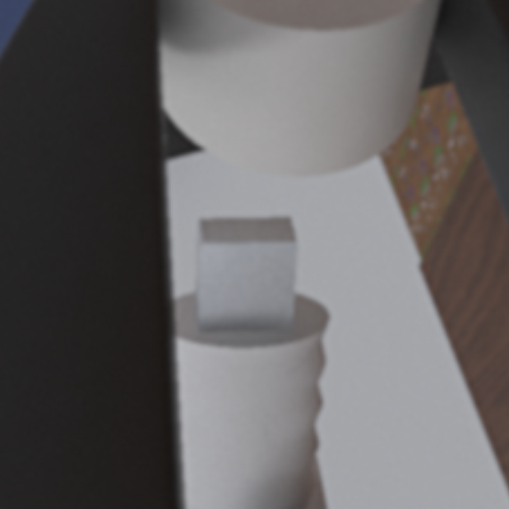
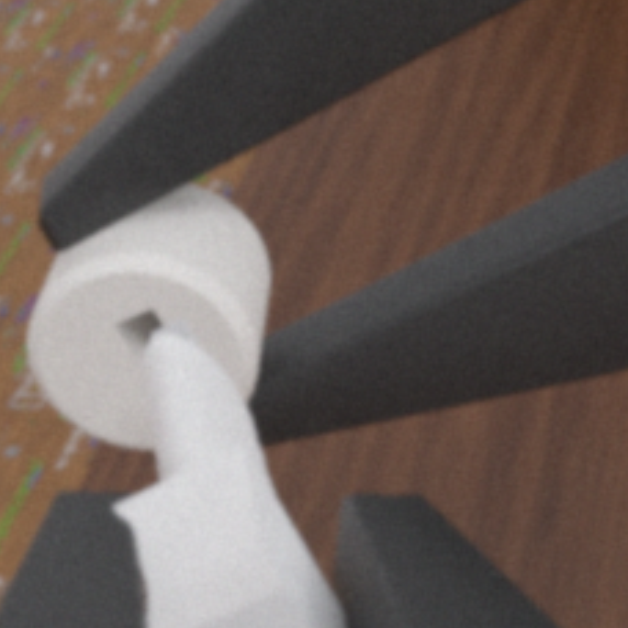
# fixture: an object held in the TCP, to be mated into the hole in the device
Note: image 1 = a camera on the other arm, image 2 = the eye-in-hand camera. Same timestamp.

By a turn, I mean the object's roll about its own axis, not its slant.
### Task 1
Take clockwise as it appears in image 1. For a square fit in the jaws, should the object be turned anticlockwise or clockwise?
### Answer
anticlockwise
